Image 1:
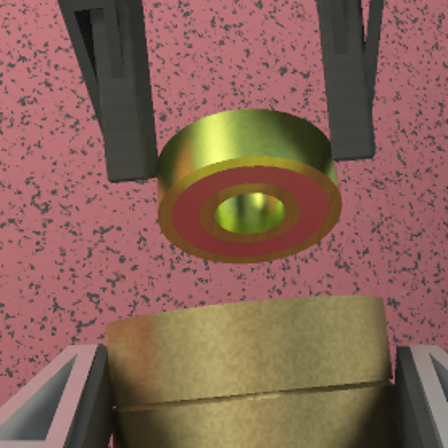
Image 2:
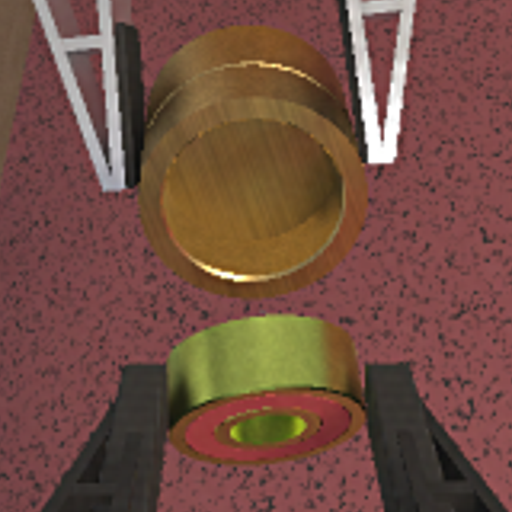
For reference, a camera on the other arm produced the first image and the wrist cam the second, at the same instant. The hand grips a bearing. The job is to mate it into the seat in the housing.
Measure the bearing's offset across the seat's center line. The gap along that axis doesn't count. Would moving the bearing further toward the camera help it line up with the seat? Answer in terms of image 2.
Yes
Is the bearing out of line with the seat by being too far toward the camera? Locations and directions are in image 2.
No
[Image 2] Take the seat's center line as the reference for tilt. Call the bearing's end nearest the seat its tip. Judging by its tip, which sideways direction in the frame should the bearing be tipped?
Right
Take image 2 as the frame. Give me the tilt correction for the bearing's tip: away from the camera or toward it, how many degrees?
Away from the camera, 25.1°
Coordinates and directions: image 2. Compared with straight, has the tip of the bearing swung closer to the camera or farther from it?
closer
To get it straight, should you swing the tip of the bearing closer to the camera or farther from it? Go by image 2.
farther
